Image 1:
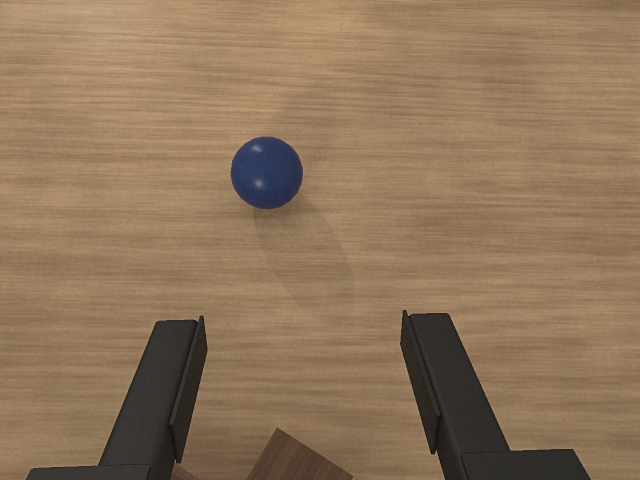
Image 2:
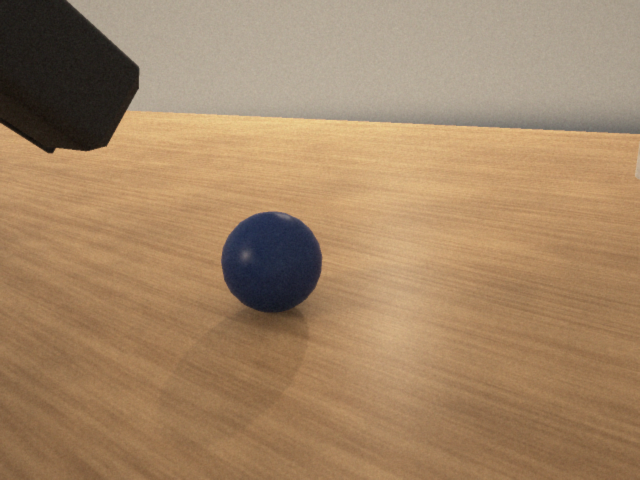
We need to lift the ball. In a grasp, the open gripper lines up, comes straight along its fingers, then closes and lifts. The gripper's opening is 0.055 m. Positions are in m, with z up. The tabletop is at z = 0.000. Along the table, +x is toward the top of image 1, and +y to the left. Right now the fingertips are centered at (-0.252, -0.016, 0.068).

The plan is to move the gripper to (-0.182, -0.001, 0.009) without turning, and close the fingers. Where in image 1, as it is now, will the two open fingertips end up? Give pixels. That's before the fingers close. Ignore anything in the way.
(209, 206) and (335, 204)

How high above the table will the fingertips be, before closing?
0.009 m

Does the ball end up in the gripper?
No

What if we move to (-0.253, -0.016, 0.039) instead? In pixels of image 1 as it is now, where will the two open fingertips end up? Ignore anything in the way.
(220, 357) and (387, 352)

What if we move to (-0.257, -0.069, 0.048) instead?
(386, 365) and (559, 360)
